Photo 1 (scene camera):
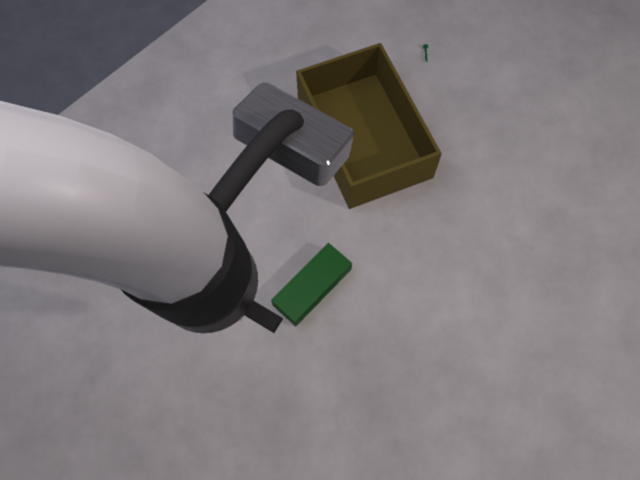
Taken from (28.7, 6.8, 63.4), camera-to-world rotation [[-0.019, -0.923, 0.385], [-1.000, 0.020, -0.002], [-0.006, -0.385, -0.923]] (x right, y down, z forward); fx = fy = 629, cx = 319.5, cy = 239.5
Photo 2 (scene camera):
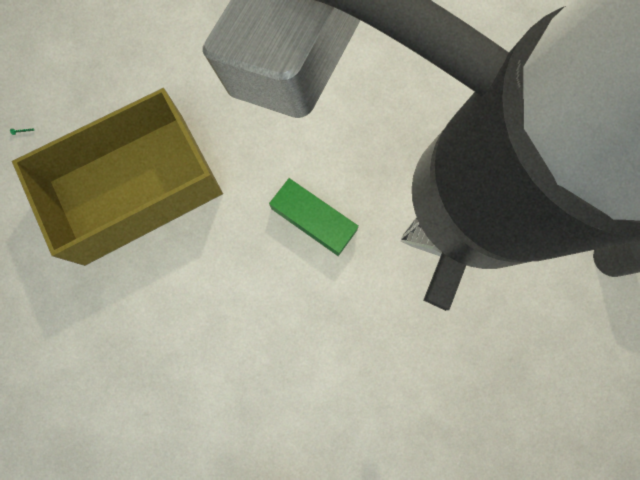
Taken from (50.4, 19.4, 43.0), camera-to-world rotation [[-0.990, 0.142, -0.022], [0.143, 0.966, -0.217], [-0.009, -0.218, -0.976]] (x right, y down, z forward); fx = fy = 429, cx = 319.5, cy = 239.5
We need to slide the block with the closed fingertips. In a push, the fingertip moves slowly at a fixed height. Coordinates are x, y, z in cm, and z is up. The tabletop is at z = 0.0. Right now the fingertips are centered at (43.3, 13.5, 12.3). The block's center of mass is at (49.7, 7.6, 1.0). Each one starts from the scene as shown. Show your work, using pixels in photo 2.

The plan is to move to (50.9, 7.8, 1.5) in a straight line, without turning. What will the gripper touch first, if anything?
Path of the gripper's tip: (407, 240) to (302, 219)
Height above the table: 12.3 cm to 1.5 cm
After 13.6 cm, a finger hits the block at (310, 223).
Answer: The block

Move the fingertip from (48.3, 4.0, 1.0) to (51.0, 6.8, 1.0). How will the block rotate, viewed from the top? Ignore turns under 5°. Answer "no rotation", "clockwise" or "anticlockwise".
Center of mass: (313, 217)
Path: (321, 182) to (299, 211)
Looking along the push, its line passes 1.5 cm right of the center of mass.
Pushing on the right turns it counterclockwise.
Answer: anticlockwise

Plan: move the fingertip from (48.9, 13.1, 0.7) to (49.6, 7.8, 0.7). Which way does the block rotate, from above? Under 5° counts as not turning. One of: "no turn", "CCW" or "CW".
Center of mass: (313, 217)
Path: (329, 269) to (314, 220)
The line of the push goes through the center of mass.
The fingertip meets that side 52° from head-on, so it slides along it, and the force ends up right of the center of mass.
That turns it counterclockwise.
Answer: CCW

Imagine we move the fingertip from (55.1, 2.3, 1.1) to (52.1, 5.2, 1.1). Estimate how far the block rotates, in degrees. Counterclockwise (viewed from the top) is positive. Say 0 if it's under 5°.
Center of mass: (313, 217)
Path: (255, 175) to (286, 198)
The line of the push goes through the center of mass.
That leaves almost no lever to turn it.
Answer: 0

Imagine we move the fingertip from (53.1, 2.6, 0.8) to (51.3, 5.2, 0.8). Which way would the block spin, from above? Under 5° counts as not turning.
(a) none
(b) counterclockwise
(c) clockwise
Center of mass: (313, 217)
Path: (274, 176) to (294, 197)
The line of the push goes through the center of mass.
That leaves almost no lever to turn it.
Answer: a

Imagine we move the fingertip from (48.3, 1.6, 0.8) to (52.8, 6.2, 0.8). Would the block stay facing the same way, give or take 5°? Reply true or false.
Center of mass: (313, 217)
Path: (318, 161) to (282, 209)
Looking along the push, its line passes 3.2 cm right of the center of mass.
Pushing on the right turns it counterclockwise.
Answer: false
